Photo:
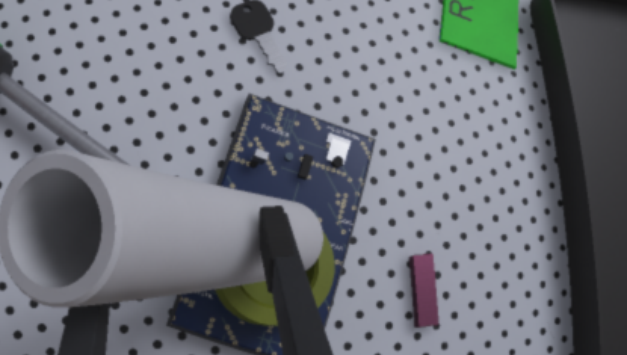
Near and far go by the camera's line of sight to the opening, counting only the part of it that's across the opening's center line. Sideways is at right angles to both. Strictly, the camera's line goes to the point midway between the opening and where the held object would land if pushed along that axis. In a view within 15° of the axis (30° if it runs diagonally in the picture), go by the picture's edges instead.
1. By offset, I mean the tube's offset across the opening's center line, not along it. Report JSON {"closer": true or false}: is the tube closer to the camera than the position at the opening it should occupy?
{"closer": false}
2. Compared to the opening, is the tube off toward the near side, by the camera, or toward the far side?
Toward the far side, 4 mm.
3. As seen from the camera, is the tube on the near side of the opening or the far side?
far
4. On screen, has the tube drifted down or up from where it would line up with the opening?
Up
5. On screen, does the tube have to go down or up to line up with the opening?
Down
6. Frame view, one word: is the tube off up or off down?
up
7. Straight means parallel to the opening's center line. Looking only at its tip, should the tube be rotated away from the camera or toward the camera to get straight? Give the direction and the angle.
Toward the camera, 32°
